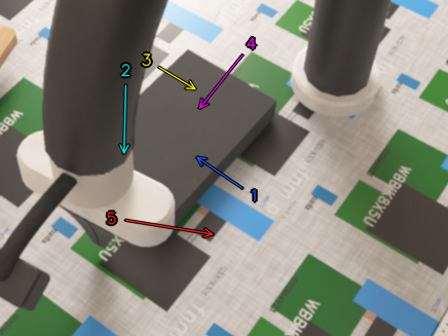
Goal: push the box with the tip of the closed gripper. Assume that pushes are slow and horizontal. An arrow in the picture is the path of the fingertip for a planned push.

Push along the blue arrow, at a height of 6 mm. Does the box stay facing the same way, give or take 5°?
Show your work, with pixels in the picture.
The push goes from (242, 188) to (197, 157).
In the picture, it goes mostly left.
The center of mass is at (177, 137). Projected to the push's height, it's at (176, 141).
The push's line passes through the center of mass.
Pushing left, through the center of mass, slides it with almost no turn.
Answer: Yes
